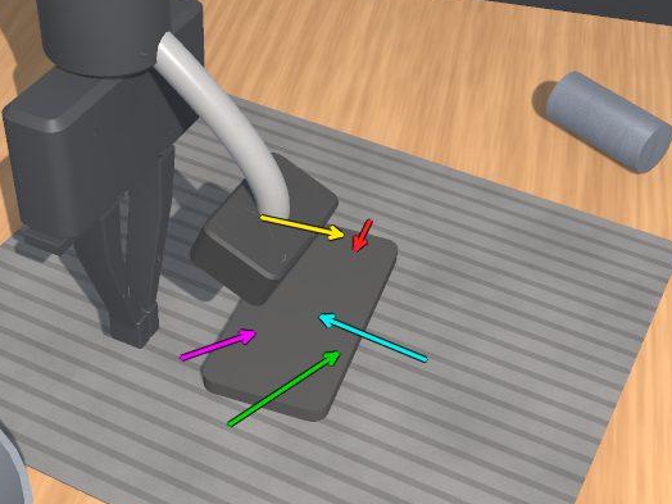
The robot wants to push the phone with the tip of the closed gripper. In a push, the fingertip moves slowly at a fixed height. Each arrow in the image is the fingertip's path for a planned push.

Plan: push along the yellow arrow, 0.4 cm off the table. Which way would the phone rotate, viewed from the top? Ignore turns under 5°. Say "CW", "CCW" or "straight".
CW
